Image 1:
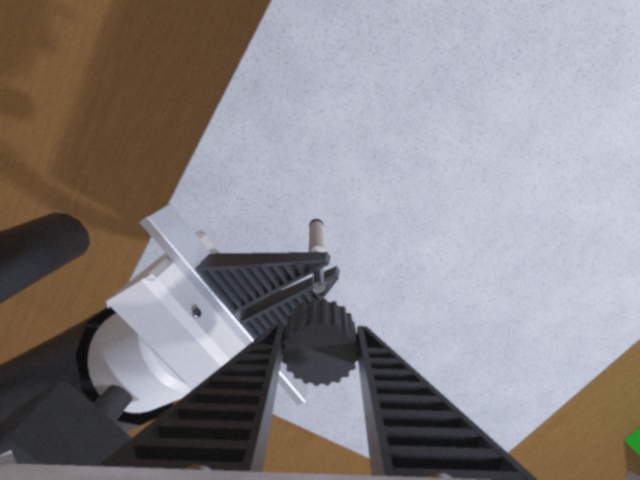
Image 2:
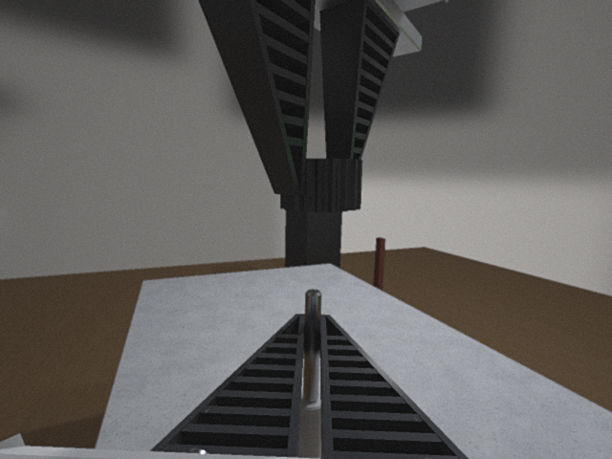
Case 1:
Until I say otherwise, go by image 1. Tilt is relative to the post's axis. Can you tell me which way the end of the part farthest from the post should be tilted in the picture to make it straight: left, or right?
Right
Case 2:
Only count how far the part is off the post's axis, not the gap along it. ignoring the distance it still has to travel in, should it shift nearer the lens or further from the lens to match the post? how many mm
nearer the lens, 2 mm
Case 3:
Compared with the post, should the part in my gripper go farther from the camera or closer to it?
It should go closer to the camera.
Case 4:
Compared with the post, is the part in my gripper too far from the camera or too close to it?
It's too far from the camera.
